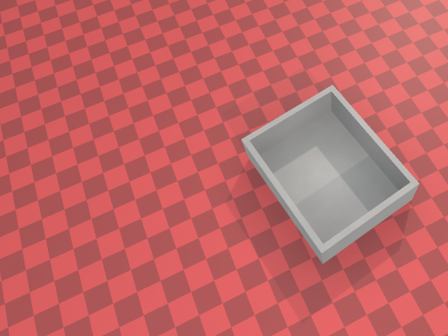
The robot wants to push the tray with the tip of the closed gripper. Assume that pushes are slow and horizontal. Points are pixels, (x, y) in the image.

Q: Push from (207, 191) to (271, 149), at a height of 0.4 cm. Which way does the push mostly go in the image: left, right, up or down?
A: right

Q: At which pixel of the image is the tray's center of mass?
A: (327, 172)

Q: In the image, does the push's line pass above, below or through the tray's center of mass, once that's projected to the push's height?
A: Above it

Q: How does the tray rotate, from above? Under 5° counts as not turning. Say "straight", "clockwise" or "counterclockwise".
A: clockwise
